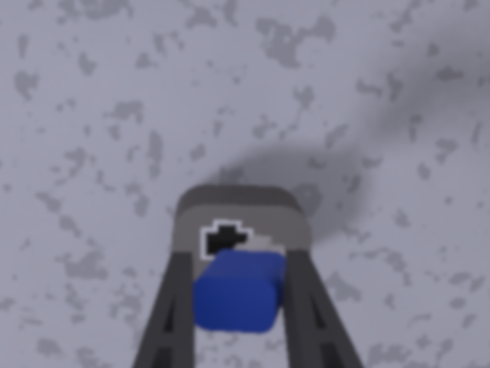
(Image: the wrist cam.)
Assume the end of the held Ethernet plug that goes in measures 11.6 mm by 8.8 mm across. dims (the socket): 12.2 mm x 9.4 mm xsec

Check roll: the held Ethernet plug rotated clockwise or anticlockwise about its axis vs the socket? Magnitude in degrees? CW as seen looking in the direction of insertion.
2° anticlockwise
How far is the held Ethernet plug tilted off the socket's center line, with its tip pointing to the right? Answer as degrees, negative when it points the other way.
+12
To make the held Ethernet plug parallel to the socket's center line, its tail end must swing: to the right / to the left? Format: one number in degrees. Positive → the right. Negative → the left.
+12
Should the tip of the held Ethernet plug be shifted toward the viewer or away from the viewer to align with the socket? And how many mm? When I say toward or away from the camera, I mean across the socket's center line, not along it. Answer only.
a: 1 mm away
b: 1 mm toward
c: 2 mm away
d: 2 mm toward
c
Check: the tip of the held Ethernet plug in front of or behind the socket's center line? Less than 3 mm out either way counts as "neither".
neither
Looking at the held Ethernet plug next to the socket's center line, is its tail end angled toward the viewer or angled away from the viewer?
Toward
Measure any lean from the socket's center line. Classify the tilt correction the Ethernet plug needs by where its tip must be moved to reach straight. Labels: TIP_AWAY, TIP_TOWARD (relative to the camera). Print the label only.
TIP_TOWARD
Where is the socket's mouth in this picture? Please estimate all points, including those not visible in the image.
(226, 244)
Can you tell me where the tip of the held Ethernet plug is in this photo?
(261, 257)
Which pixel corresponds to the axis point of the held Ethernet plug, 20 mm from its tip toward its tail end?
(247, 280)
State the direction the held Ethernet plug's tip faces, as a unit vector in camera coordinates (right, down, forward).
[0.17, -0.30, 0.94]
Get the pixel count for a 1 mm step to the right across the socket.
3.6
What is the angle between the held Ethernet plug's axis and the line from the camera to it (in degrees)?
17
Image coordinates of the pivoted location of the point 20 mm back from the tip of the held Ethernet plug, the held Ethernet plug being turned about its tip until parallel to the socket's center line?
(268, 285)
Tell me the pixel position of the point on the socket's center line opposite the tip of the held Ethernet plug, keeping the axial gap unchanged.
(229, 270)
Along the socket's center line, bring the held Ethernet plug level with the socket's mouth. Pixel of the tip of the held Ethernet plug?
(254, 231)
